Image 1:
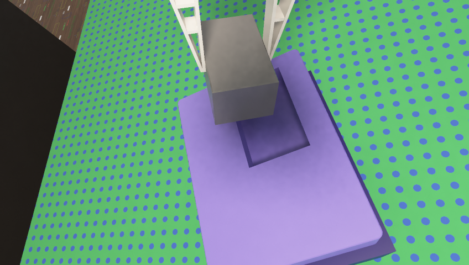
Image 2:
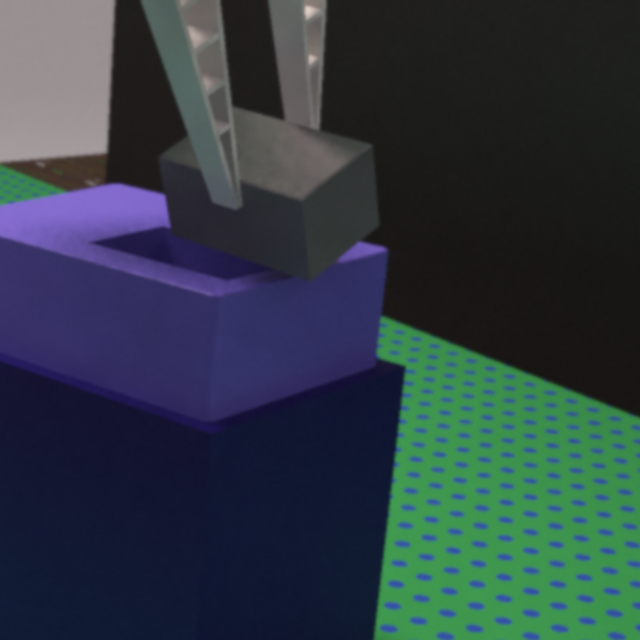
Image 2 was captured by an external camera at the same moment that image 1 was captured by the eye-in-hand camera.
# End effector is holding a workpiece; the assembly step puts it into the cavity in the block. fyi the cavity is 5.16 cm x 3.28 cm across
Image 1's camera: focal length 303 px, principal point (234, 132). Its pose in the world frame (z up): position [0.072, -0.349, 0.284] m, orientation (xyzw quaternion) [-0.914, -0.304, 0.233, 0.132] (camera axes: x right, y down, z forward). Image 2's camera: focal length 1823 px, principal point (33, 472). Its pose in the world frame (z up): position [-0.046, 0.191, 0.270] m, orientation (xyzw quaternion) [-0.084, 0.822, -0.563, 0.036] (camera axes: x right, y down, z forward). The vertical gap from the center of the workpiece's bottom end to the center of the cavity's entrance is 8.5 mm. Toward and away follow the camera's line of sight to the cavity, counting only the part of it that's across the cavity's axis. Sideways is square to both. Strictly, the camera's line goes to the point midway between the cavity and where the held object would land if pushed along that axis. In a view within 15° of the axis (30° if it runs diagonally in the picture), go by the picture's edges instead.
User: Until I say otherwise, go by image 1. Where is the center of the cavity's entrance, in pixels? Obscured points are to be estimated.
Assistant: (264, 114)
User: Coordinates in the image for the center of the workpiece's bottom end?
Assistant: (234, 84)
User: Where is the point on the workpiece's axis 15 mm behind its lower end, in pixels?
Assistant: (234, 65)
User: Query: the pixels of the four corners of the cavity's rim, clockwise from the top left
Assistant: (226, 89), (278, 67), (310, 145), (249, 168)
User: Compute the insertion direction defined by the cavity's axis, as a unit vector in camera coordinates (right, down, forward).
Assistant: [0.35, 0.38, 0.86]
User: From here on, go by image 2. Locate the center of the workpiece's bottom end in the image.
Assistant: (273, 231)
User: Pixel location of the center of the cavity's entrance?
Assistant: (193, 251)
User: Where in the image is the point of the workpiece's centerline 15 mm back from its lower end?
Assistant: (267, 185)
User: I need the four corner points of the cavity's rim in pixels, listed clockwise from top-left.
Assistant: (87, 242), (162, 226), (301, 261), (227, 280)
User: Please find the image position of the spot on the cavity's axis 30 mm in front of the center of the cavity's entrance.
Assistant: (200, 146)
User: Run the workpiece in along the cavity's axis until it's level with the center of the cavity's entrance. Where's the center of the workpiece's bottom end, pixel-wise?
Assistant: (271, 261)
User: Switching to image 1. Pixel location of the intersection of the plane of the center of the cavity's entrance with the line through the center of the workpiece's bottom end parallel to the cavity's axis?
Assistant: (239, 92)
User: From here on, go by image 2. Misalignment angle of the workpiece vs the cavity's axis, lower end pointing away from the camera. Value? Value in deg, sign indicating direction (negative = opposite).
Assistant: 19
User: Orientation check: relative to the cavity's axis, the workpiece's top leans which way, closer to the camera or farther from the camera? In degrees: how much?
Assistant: 19° closer
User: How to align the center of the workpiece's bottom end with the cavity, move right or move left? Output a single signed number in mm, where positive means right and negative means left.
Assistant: -21.9
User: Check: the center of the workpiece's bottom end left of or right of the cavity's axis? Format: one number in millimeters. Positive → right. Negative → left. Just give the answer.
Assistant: 21.9
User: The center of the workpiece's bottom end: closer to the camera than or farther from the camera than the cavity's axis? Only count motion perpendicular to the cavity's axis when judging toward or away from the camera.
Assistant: Closer
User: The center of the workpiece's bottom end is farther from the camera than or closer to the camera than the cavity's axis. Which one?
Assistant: Closer
